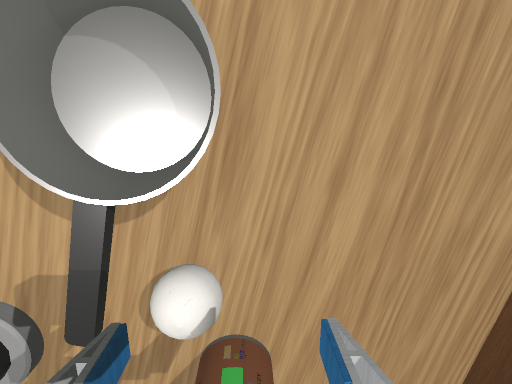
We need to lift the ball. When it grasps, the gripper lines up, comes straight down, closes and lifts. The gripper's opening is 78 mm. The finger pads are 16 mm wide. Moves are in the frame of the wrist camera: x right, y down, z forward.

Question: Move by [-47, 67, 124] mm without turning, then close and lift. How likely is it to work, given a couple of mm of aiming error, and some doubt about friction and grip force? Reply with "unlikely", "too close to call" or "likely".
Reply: unlikely

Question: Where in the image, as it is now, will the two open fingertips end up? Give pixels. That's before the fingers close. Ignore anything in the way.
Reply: [138, 342] and [231, 340]

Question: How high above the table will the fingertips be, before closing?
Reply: 37 mm

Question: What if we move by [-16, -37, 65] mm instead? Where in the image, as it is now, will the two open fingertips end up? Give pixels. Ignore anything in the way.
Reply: [149, 228] and [272, 226]

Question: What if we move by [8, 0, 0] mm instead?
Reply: [148, 339] and [339, 335]

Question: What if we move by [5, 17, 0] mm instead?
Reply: [140, 380] and [331, 375]

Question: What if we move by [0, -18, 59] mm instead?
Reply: [171, 259] and [298, 257]

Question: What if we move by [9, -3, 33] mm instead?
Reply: [173, 301] and [322, 298]

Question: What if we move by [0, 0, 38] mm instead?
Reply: [160, 302] and [304, 299]

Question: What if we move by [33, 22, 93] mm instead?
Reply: [230, 303] and [336, 301]

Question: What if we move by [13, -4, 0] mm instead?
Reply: [160, 328] and [351, 324]
